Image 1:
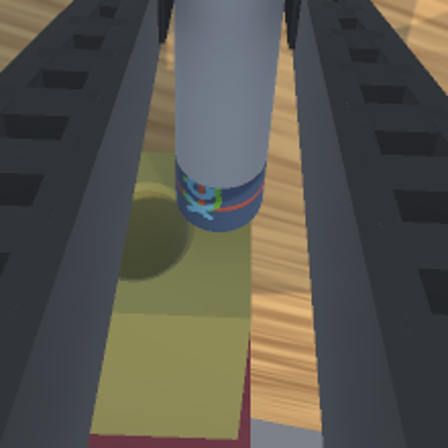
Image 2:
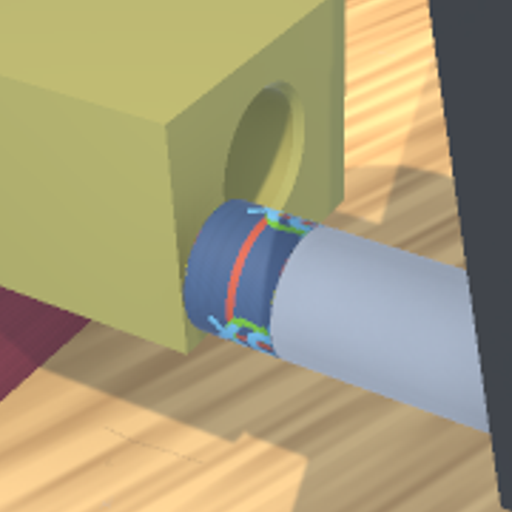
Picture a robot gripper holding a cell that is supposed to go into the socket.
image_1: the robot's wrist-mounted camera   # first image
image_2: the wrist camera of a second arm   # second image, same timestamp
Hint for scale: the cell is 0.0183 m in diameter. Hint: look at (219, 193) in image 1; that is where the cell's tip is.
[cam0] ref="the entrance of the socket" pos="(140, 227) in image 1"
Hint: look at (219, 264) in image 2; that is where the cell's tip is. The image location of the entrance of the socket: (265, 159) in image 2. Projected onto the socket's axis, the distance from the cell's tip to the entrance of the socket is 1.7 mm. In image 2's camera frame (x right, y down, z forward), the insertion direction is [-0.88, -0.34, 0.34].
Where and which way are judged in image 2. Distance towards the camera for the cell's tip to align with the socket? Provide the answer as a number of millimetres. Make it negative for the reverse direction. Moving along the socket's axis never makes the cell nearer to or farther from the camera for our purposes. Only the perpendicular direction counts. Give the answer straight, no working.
-7.5
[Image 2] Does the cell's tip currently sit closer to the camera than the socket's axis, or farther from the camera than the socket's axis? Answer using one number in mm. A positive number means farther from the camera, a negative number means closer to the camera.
-7.5
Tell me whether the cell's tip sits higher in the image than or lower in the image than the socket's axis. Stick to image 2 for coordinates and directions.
Lower
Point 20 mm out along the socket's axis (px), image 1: (136, 159)
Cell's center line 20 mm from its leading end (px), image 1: (222, 125)
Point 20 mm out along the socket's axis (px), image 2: (394, 198)
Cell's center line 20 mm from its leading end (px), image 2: (350, 308)
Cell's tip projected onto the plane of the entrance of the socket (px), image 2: (209, 261)
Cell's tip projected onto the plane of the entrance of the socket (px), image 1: (219, 198)
